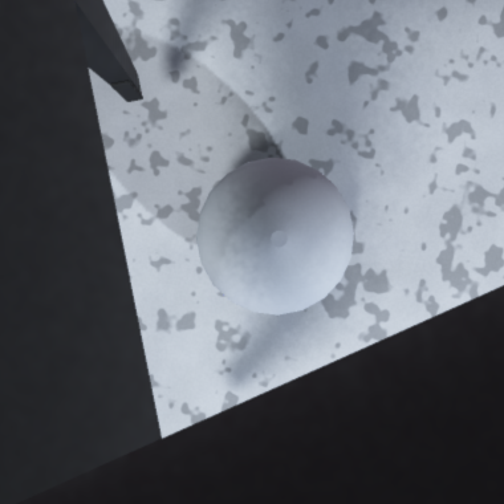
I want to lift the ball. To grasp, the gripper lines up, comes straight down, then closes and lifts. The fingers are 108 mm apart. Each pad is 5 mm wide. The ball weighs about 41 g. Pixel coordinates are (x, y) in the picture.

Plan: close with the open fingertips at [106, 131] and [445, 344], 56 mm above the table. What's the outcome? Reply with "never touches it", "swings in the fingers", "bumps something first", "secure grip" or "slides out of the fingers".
never touches it
